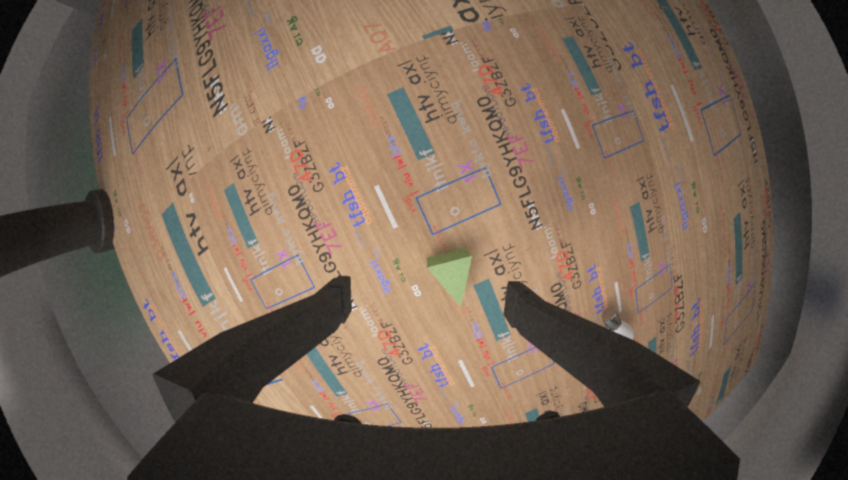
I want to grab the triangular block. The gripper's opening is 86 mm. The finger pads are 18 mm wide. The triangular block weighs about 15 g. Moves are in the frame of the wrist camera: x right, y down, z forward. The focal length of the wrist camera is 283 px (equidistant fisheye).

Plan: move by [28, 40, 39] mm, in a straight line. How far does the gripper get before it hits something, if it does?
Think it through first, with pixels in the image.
Path of the gripper's tip: [429, 297] to [466, 341]
Height above the table: 73 mm to 42 mm
Nothing is in the way.
Answer: All the way

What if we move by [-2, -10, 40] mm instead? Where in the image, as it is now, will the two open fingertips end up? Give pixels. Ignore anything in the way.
[362, 268] and [486, 272]

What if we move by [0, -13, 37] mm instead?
[364, 264] and [490, 268]

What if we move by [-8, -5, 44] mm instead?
[356, 275] and [477, 279]
